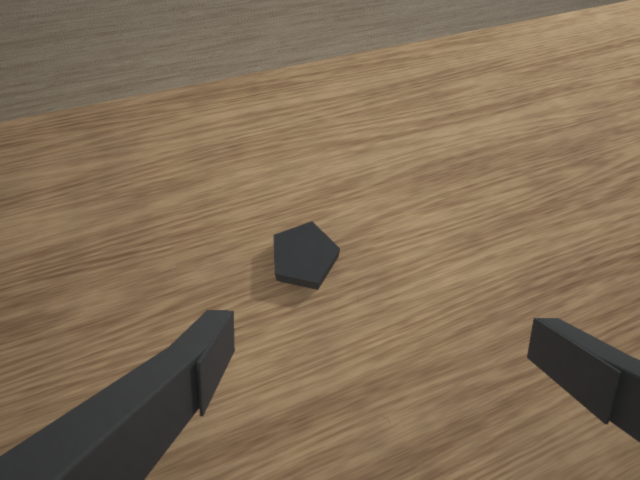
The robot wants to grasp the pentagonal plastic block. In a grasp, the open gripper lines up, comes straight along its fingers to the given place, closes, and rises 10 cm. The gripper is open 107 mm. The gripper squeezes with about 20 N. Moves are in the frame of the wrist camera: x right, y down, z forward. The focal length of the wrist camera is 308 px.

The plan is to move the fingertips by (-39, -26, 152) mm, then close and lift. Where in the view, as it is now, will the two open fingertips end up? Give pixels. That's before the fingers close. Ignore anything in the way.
(238, 247) and (363, 250)

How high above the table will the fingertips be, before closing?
12 mm

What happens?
It's held firmly, and lifts cleanly.

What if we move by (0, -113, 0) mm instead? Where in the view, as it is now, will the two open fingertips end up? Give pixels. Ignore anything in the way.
(234, 15) and (529, 25)

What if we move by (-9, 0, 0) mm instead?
(209, 331) and (504, 337)

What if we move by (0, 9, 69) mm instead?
(267, 311) and (449, 316)

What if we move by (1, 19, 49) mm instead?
(262, 339) and (467, 344)

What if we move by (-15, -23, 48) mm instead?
(231, 259) and (438, 264)

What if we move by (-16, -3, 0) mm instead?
(189, 322) and (485, 329)

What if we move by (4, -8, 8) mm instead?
(250, 303) and (525, 310)

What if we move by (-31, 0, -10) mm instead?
(131, 340) and (457, 347)
